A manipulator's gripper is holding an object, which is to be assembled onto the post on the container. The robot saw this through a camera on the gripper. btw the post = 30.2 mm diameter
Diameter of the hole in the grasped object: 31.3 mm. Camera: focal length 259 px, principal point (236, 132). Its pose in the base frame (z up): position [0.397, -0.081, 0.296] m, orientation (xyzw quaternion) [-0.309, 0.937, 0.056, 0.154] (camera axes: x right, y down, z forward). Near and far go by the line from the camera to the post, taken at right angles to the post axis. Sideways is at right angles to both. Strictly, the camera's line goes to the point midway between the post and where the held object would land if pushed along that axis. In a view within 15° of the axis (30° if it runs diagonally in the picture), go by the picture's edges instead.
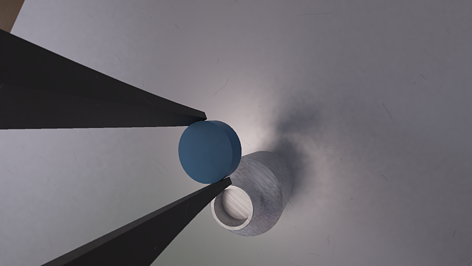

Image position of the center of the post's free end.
(231, 207)

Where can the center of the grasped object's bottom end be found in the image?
(215, 149)

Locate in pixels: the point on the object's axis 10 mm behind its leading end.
(206, 152)

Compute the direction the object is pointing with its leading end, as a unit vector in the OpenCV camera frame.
[0.42, -0.07, 0.90]

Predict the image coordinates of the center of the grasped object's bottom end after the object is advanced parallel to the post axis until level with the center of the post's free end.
(223, 148)

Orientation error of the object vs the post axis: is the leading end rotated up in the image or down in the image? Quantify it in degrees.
0°

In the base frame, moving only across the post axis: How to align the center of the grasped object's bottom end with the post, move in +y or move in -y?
+y

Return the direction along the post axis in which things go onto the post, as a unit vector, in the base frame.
[0.00, 0.00, -1.00]

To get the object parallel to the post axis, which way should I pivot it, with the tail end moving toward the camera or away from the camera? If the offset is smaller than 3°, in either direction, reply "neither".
Toward

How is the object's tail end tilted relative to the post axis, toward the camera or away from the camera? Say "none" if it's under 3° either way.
Away

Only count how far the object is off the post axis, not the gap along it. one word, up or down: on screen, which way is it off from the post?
up

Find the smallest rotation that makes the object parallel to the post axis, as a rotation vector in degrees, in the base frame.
[7, -3, 0]

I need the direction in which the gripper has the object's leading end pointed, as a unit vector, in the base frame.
[-0.05, -0.11, -0.99]
